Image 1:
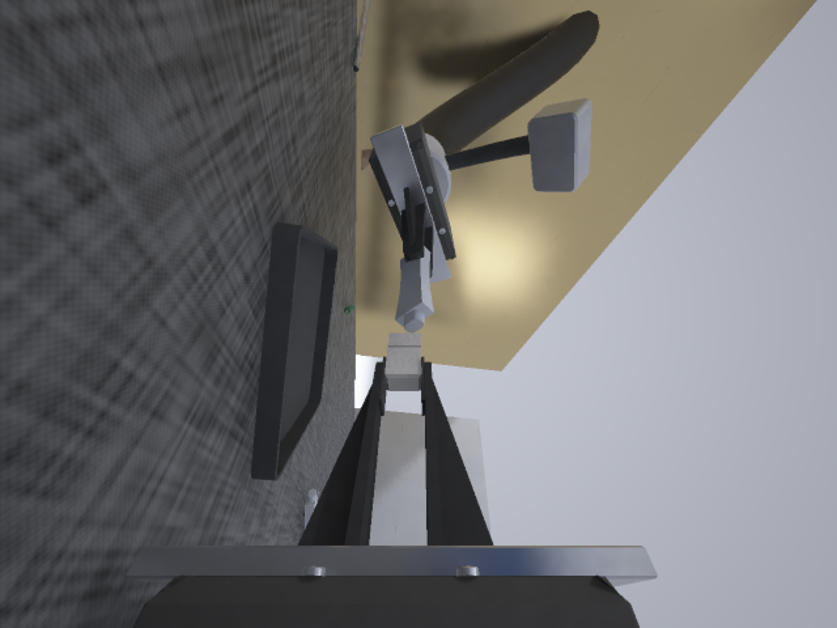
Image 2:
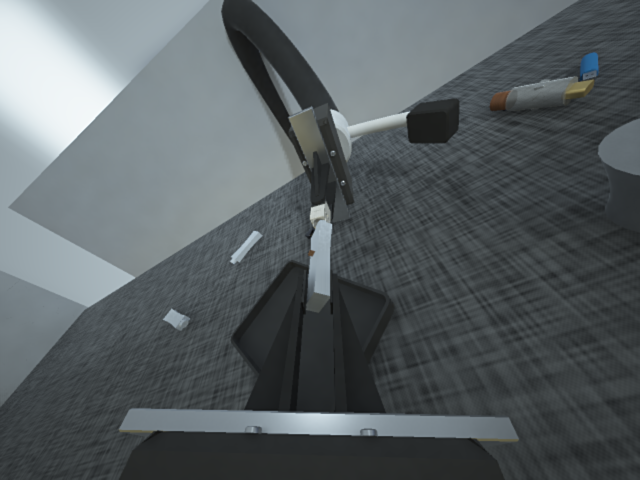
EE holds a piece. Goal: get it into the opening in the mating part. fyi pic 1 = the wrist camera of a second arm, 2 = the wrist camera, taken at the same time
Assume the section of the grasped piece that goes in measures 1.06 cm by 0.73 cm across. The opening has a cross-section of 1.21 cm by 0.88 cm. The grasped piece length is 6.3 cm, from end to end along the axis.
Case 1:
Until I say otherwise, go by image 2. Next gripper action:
Roll the piece 41.1 deg counterclockwise, as seen from its tail end. Shift the piece 1 mm left and 5 mm farther from the camera. Then push it straight in.
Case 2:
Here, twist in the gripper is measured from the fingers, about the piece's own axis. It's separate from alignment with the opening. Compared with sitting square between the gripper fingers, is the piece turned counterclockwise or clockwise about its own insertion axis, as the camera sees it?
Clockwise
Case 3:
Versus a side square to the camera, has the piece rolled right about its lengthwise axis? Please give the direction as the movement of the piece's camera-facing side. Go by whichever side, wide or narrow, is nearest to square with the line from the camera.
yes
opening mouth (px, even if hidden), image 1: (405, 340)
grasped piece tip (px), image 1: (414, 326)
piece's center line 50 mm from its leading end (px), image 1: (414, 267)
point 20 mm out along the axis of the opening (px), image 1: (406, 312)
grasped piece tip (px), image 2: (321, 225)
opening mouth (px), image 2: (320, 224)
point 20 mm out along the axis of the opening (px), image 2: (318, 242)
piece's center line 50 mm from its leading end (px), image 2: (318, 281)
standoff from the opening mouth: 7 mm
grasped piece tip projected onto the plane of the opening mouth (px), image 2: (322, 219)
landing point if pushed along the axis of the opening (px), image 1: (413, 336)
